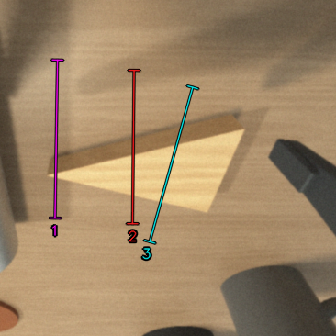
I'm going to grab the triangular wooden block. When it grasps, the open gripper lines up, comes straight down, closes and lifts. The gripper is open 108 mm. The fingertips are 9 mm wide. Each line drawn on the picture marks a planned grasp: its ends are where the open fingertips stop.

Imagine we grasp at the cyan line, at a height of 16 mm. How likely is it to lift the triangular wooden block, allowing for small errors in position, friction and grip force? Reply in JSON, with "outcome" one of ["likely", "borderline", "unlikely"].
{"outcome": "unlikely"}
